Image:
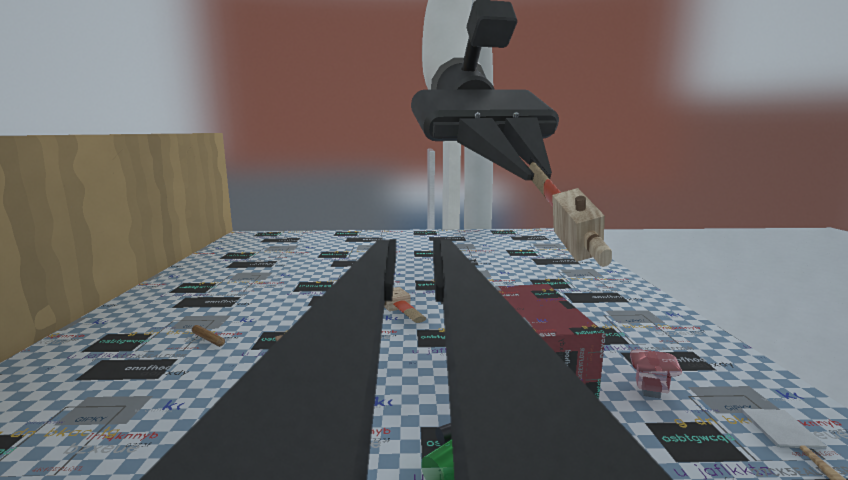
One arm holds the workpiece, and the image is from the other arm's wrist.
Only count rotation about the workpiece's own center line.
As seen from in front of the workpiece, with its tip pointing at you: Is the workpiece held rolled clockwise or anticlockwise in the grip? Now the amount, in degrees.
anticlockwise, 15°

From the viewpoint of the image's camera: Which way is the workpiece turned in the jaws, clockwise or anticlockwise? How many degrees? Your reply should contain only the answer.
anticlockwise, 15°

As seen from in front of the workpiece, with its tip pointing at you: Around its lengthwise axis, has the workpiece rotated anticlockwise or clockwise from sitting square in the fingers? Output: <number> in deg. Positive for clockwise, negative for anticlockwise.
-15

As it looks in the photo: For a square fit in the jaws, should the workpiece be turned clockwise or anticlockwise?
clockwise
